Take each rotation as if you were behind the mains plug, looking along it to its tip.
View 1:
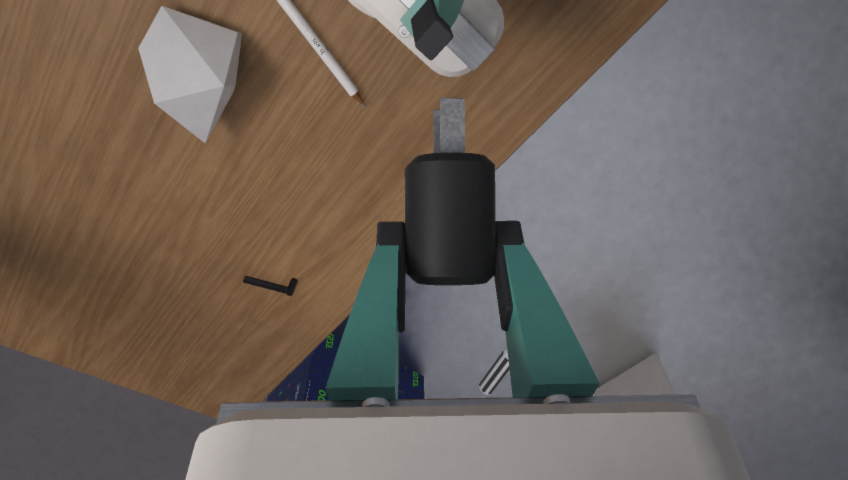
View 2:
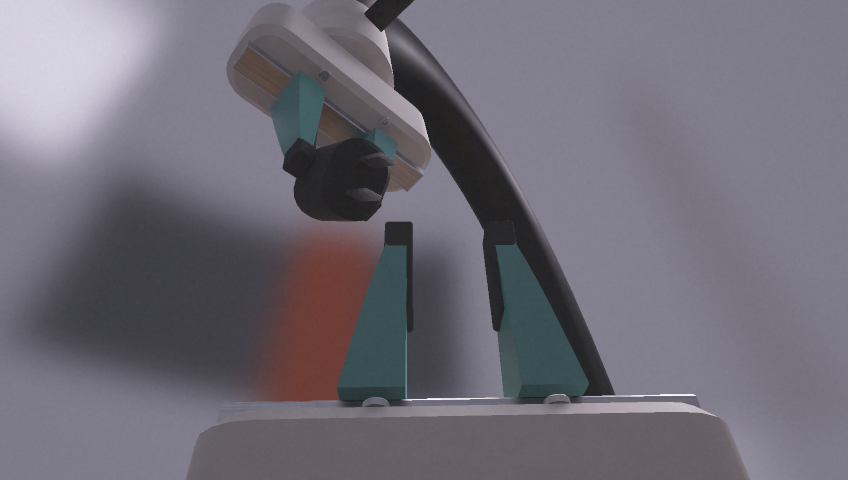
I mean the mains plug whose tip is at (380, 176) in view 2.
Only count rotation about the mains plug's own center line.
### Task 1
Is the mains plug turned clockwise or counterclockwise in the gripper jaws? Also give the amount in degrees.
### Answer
6° clockwise
